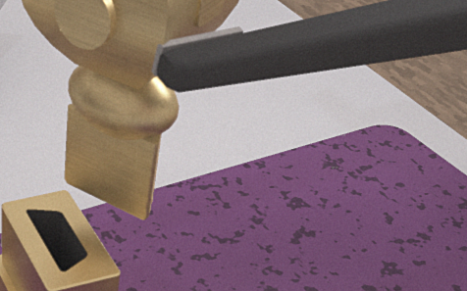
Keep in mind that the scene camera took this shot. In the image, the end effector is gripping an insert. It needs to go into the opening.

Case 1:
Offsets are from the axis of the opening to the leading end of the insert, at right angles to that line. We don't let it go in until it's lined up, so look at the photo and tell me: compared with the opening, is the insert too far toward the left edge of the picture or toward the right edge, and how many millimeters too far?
Toward the right edge, 12 mm
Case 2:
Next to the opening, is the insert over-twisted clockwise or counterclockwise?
counterclockwise
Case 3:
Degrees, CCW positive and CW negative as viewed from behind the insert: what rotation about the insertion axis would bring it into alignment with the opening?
-31.3°
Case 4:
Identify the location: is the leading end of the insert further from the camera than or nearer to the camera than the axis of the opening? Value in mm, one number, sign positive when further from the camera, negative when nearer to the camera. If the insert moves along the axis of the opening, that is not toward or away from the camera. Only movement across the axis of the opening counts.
7
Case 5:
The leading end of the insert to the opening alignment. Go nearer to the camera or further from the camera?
Nearer
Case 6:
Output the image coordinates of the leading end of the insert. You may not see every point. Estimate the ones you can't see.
(113, 193)
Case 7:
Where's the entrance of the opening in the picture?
(58, 236)
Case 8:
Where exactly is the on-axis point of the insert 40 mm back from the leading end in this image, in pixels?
(128, 37)
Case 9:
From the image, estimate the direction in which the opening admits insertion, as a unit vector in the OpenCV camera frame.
[-0.03, 0.72, 0.69]
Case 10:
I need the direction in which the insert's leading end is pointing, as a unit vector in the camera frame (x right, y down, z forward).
[-0.03, 0.72, 0.69]
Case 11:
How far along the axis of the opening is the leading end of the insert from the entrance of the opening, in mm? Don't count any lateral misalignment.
9 mm
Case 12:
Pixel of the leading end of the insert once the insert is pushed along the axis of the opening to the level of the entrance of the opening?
(110, 222)
